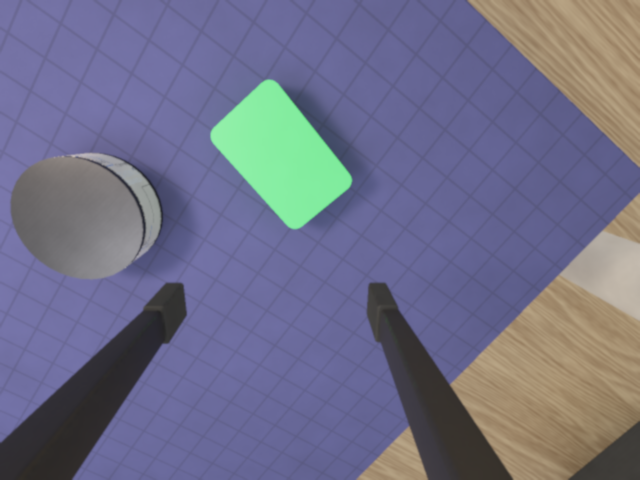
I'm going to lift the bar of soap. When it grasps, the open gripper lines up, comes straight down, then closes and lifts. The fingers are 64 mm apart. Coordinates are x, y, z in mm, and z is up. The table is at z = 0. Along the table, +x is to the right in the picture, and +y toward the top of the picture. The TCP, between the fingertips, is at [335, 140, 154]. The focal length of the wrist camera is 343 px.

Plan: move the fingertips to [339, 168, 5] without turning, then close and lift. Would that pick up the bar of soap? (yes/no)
no

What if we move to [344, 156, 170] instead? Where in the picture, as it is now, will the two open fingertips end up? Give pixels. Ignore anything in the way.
[189, 273] and [404, 273]

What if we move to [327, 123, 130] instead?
[188, 308] and [336, 307]

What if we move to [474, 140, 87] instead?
[482, 237] and [594, 238]

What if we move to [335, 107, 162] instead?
[189, 390] and [366, 387]
